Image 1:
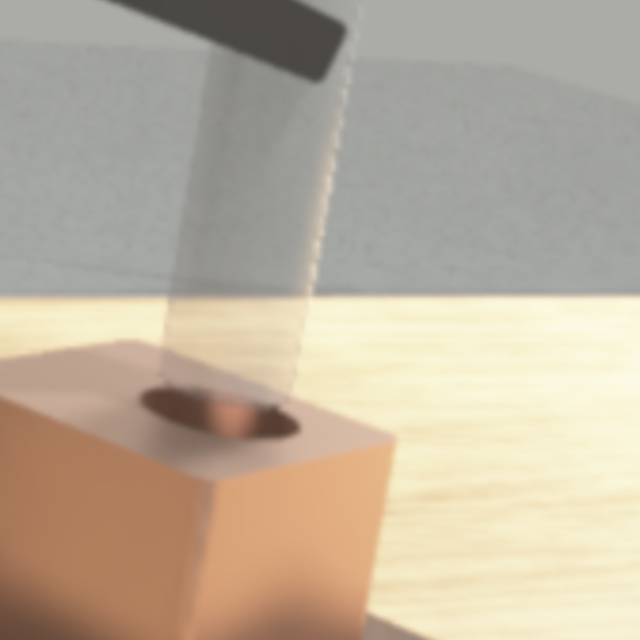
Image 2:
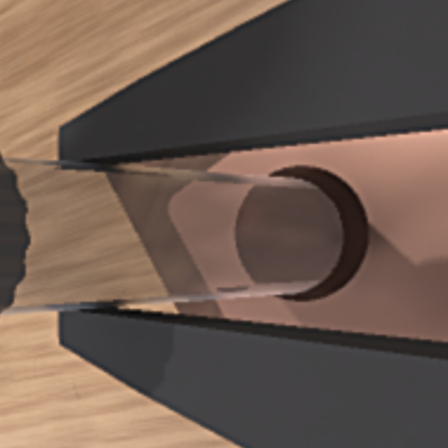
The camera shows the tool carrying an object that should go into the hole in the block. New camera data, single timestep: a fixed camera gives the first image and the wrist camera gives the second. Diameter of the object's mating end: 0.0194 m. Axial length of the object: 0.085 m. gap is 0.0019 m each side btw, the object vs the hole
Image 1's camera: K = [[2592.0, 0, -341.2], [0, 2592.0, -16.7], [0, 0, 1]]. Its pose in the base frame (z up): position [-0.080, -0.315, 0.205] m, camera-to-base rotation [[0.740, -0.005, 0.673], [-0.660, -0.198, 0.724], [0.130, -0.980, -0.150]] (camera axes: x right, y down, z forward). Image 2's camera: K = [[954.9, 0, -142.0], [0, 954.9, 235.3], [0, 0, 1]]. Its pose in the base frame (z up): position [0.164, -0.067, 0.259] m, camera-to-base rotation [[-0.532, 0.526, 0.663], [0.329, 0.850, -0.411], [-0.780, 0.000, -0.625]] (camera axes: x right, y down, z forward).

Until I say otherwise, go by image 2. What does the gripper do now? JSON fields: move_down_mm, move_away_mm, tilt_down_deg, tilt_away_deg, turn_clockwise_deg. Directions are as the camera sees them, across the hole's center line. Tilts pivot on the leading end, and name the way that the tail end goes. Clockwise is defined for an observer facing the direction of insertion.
{"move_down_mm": -0.4, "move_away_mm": -0.2, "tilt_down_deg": 0, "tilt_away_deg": 0, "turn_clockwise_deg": 0}
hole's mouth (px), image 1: [219, 412]
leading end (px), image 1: [223, 388]
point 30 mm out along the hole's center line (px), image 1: [253, 211]
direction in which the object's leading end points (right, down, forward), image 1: [-0.13, 0.98, 0.15]
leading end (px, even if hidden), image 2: [286, 235]
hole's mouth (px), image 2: [298, 233]
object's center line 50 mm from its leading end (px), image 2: [102, 235]
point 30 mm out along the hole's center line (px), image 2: [200, 233]
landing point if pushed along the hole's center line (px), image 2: [297, 235]
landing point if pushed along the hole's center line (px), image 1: [219, 411]
